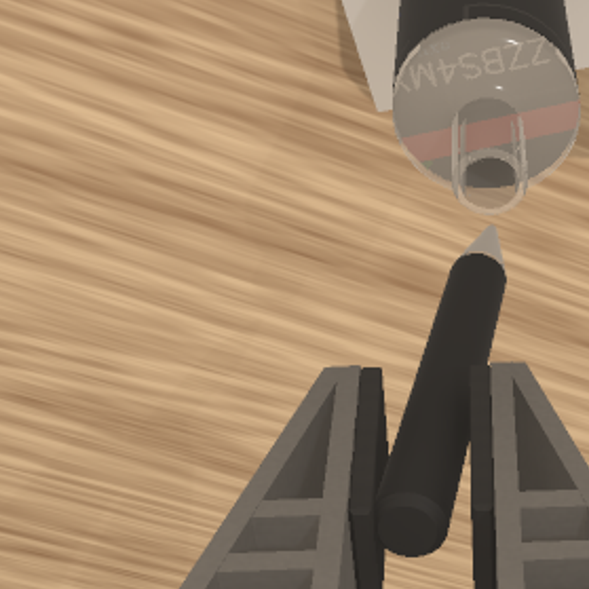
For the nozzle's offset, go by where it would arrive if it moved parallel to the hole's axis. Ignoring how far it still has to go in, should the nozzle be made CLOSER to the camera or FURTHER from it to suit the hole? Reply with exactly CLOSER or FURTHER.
CLOSER
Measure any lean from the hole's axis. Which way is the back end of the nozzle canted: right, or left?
It's canted left.
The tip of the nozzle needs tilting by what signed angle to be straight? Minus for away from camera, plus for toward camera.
+8.7°
